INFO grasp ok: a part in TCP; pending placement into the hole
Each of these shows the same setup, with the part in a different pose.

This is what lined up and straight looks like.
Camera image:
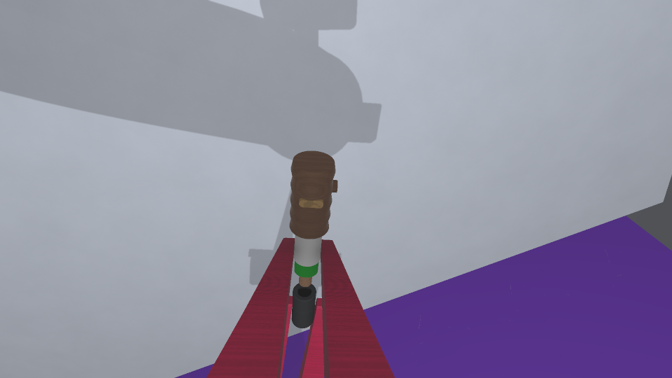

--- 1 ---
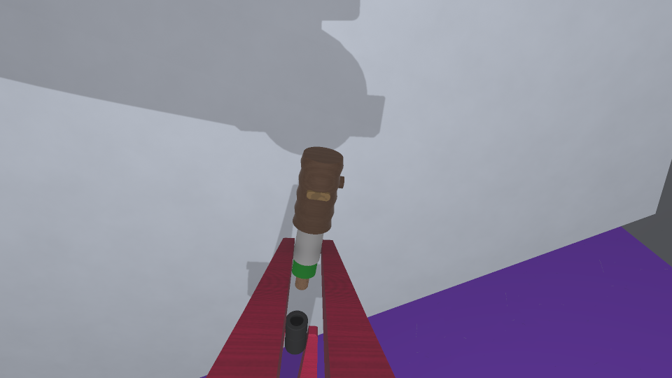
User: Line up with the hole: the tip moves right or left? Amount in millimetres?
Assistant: 1 mm left
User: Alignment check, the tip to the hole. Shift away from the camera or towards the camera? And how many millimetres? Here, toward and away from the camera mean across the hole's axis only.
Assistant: 1 mm towards
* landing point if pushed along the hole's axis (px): (299, 318)
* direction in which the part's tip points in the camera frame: [-0.17, 0.86, 0.47]
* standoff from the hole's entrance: 26 mm

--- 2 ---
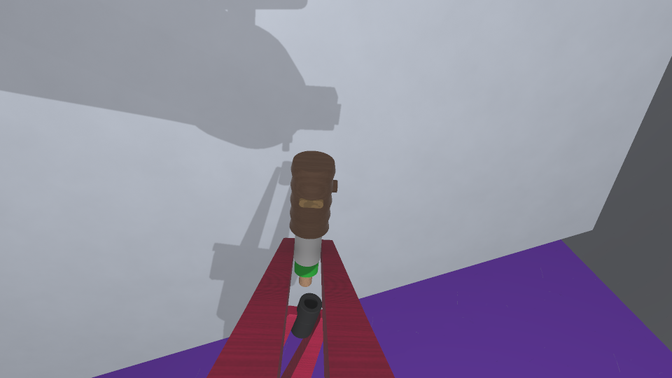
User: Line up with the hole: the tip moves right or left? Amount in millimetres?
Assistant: 6 mm right
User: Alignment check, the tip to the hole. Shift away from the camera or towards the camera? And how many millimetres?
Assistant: 2 mm towards
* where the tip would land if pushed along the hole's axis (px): (300, 295)
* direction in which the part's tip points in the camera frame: [-0.10, 0.81, 0.58]
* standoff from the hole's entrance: 11 mm

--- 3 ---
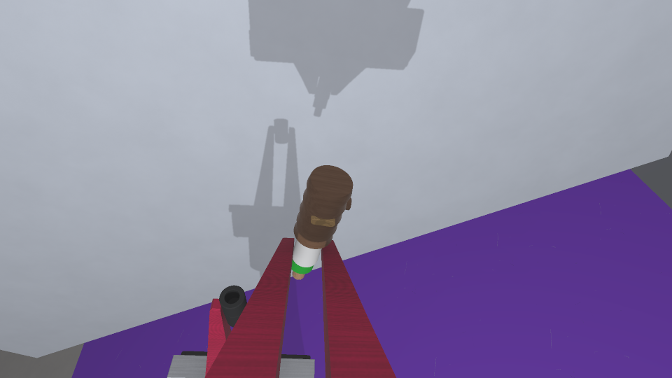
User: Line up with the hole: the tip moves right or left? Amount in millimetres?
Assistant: 32 mm left
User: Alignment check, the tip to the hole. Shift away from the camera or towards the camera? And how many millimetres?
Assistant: 4 mm towards
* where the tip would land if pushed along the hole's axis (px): (298, 276)
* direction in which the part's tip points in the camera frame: [-0.25, 0.66, 0.71]
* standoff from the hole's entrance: 2 mm

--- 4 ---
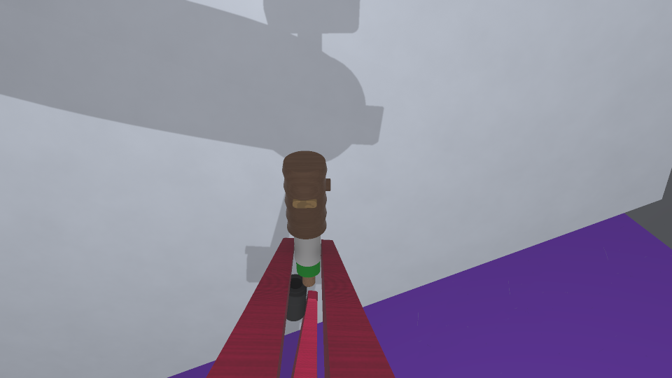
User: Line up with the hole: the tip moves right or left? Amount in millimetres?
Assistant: 7 mm left
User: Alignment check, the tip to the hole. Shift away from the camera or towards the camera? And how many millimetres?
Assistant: 1 mm away
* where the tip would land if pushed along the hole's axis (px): (308, 284)
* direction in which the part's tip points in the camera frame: [-0.02, 0.81, 0.59]
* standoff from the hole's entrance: 2 mm

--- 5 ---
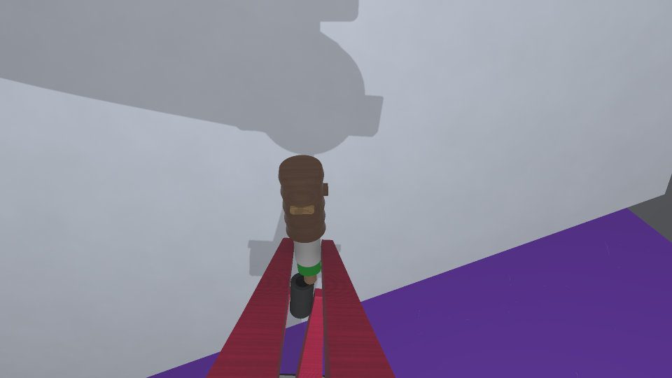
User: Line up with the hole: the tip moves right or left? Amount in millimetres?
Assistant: 4 mm left
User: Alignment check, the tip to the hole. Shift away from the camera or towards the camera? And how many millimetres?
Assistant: 0 mm
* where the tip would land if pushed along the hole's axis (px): (310, 281)
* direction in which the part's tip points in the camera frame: [0.00, 0.76, 0.65]
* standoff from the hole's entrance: 2 mm

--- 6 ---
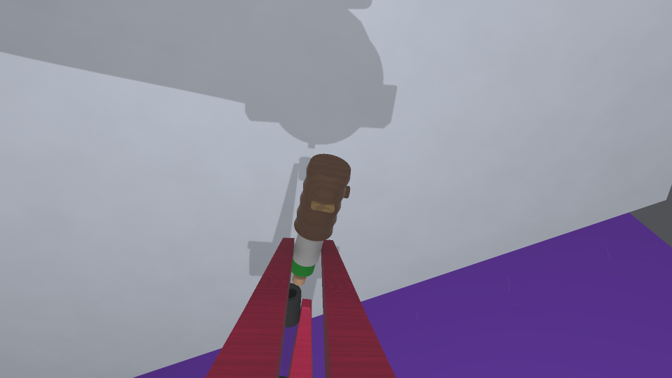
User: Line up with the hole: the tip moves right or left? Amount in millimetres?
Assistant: 4 mm left
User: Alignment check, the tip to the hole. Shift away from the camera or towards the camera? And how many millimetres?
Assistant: 2 mm away
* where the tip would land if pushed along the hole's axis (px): (297, 294)
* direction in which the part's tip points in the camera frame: [-0.24, 0.78, 0.58]
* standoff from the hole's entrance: 12 mm

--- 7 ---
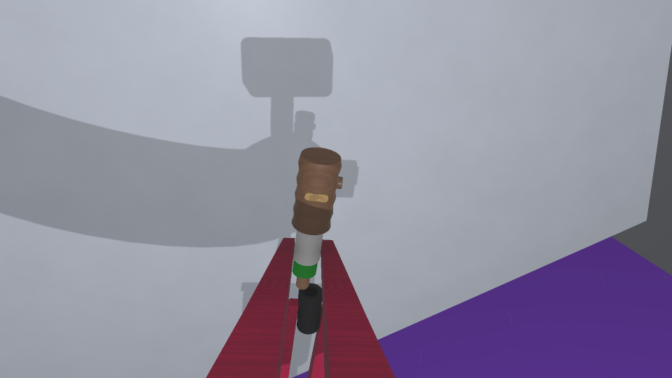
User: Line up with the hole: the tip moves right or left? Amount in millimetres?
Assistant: 4 mm right
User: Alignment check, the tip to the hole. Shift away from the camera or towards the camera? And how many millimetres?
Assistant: 0 mm
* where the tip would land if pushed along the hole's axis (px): (302, 290)
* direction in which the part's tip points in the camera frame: [-0.15, 0.86, 0.49]
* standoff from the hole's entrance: 3 mm
